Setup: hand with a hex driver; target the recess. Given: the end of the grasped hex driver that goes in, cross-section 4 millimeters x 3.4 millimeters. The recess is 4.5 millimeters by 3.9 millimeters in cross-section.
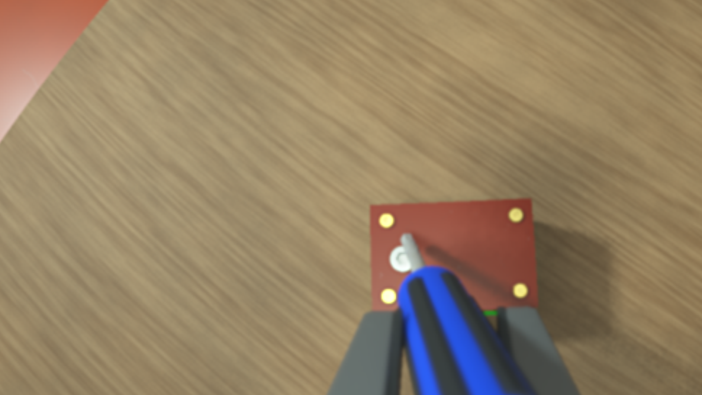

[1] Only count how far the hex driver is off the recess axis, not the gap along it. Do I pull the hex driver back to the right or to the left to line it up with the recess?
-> left
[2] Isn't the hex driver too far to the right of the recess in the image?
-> Yes
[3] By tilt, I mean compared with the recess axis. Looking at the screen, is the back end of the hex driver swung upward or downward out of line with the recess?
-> downward
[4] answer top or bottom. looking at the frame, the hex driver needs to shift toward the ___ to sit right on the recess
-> bottom
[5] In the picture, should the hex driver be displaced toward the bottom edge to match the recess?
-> Yes
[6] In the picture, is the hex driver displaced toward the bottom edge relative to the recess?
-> No
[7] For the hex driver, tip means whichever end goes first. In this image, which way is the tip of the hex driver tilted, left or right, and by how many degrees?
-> Left, 8.1 degrees
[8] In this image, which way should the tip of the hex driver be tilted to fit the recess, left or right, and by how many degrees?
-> Right, 8.1 degrees
